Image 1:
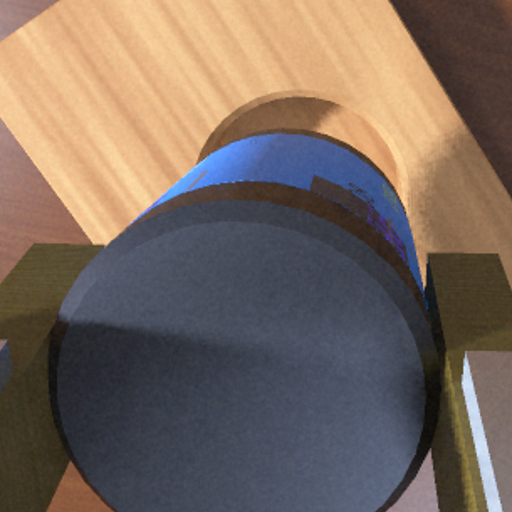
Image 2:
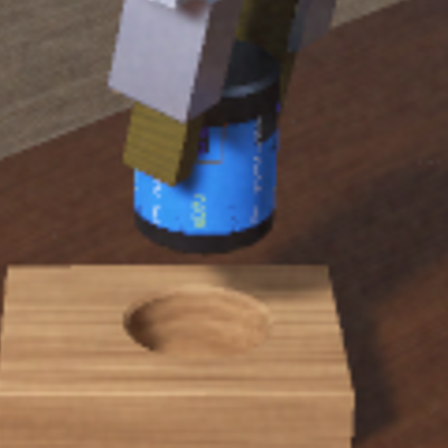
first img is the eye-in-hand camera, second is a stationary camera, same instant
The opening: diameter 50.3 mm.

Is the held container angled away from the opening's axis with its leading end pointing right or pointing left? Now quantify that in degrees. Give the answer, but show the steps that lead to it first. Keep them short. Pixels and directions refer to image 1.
Leading end at (289, 247)
50 mm back along its center line: (253, 360)
If it were straight, that would be at (261, 352)
The difference has a component of 8.6 px left
At about 7.58 px/mm, that's 8.6 / 7.58 = 1.1 mm
Its back end leans asin(1.1 / 50) = 1° that way, so its leading end points right
=> Right, 1°

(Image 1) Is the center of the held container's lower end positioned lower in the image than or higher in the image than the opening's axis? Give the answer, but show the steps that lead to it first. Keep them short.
Leading end at (289, 247), opening at (300, 199)
Gap along the axis ≈ 38.7 mm
Pushed straight in, it lands at (301, 204)
Its miss has a component of 4.3 px toward the bottom of the picture
Scale that way ≈ 3.97 px/mm
Offset = 4.3 / 3.97 = 1.1 mm
=> Lower
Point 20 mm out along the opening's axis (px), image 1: (295, 219)
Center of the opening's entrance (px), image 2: (198, 321)
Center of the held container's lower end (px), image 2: (203, 224)
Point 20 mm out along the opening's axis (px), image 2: (199, 271)
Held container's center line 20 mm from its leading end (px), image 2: (204, 172)
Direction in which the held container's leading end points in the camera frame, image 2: [0.05, 0.86, 0.51]
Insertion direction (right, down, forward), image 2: [0.05, 0.88, 0.48]
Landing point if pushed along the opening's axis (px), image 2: (201, 321)

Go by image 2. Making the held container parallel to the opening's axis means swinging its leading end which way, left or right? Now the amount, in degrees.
0°

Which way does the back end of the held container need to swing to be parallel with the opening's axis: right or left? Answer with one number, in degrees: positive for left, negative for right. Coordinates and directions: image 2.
0
